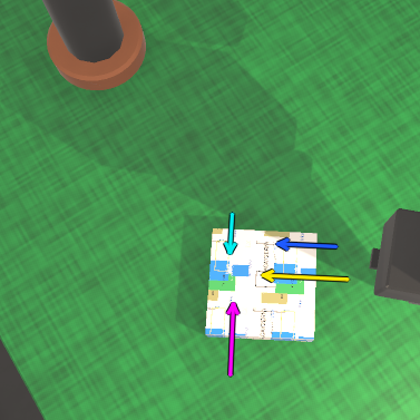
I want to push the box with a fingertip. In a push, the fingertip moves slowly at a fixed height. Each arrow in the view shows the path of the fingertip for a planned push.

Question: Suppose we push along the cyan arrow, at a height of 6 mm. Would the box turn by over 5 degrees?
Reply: Yes
